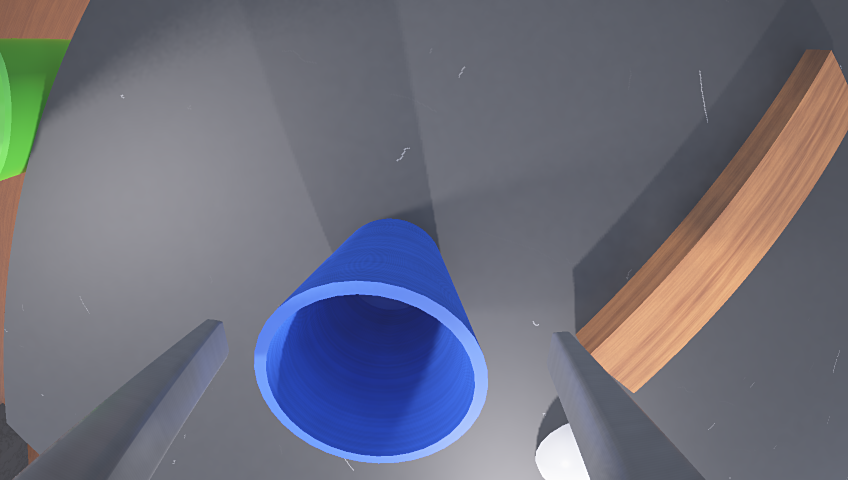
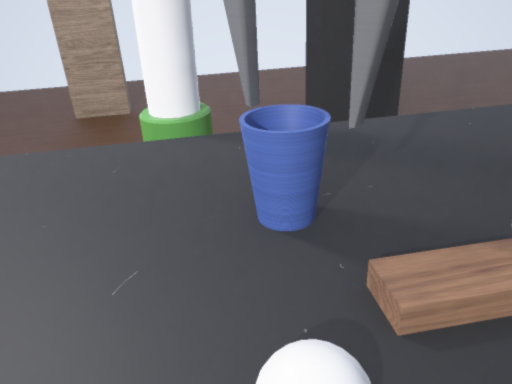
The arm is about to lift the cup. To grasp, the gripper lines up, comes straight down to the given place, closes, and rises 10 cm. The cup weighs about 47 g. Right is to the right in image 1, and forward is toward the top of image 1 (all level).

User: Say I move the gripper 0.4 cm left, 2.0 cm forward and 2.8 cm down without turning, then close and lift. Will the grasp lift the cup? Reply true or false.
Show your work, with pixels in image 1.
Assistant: Open fingertips: [240, 235] and [520, 241]
Their height above the table: 5.2 cm
Way in: clear.
The fingers overlap it by 3.0 cm from their tips.
They meet a corner or a slope.
That's too steep for friction to hold.
Answer: false

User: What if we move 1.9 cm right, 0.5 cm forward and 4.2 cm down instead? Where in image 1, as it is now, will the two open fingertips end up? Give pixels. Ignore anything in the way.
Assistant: [322, 262] and [569, 267]
